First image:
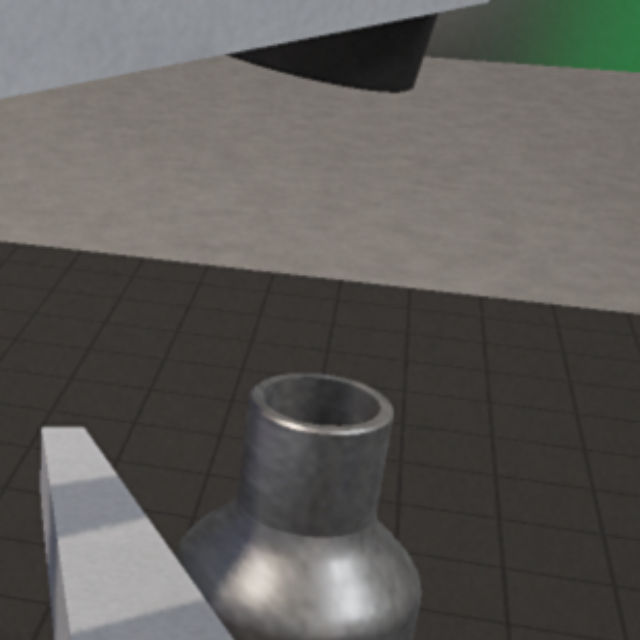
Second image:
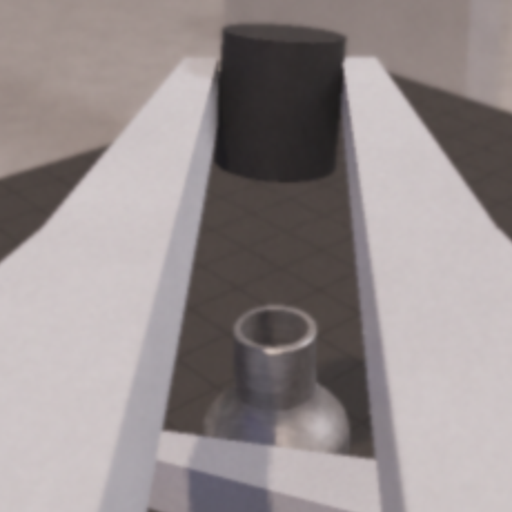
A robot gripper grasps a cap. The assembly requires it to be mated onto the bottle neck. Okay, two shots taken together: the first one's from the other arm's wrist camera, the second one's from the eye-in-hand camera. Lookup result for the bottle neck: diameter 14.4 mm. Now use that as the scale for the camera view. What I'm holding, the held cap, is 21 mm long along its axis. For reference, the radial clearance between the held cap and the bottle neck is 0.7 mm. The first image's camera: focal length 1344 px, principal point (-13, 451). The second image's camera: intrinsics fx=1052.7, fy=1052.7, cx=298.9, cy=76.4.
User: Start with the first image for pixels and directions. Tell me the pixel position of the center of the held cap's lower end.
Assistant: (304, 63)
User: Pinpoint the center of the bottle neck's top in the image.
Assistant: (321, 400)
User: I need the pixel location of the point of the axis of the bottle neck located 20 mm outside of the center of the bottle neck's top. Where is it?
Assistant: (349, 208)
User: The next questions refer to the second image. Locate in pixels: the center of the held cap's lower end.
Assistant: (274, 165)
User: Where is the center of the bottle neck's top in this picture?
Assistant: (274, 327)
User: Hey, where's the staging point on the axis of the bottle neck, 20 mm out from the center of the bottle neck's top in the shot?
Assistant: (273, 223)
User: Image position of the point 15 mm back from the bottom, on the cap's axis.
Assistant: (281, 69)
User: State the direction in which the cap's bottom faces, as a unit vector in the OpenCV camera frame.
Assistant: [-0.08, 0.98, 0.18]
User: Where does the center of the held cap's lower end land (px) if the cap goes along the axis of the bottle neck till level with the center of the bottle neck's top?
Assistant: (276, 355)
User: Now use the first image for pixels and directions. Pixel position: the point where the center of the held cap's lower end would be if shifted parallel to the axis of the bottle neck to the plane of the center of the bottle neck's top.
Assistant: (260, 419)
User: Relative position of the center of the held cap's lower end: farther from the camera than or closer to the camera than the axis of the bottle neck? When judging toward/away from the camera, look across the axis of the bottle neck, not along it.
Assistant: Closer
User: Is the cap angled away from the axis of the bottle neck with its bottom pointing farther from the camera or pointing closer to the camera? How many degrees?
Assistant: 3.3 degrees closer
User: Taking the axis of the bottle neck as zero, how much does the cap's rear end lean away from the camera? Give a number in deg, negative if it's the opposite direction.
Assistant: 3.3
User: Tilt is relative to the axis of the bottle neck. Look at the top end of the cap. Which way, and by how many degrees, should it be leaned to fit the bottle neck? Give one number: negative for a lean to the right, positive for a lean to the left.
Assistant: +9.3°
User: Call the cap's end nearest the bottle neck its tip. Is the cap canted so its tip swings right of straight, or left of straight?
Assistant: Left
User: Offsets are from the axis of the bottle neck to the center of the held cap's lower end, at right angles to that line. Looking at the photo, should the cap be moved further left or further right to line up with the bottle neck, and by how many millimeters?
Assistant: Further right, 5.7 mm
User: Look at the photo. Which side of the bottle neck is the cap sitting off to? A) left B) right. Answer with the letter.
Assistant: A
